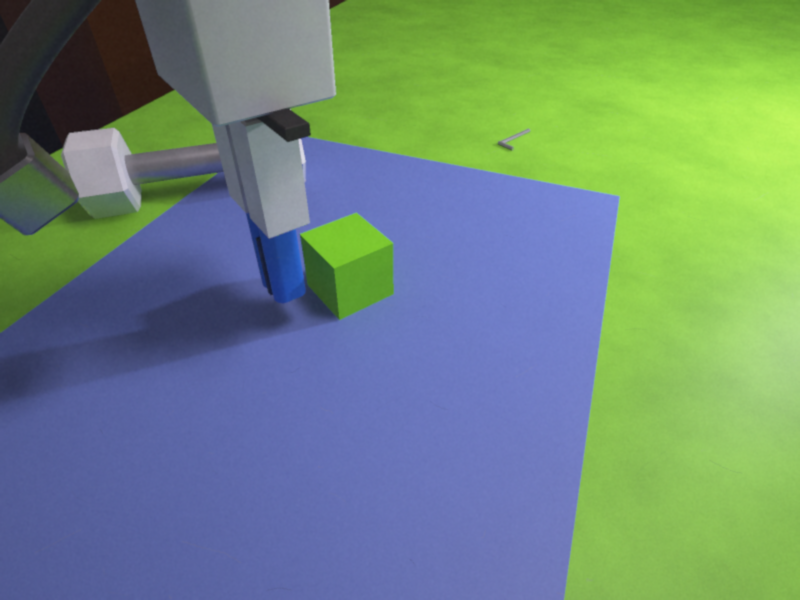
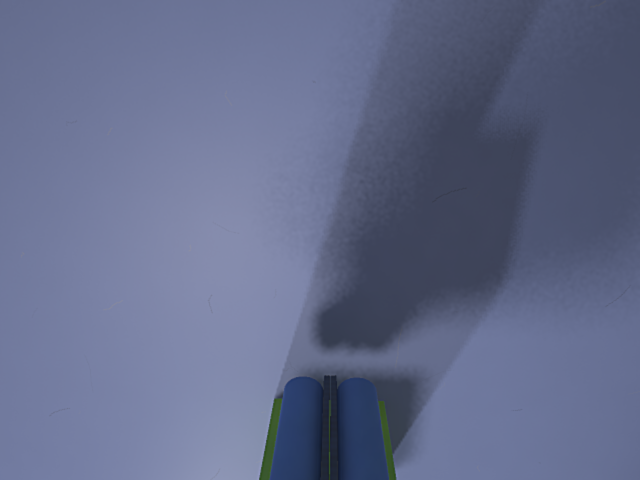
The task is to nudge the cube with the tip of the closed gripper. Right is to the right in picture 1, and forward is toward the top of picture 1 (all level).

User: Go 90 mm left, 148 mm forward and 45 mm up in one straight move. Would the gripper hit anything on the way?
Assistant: No.
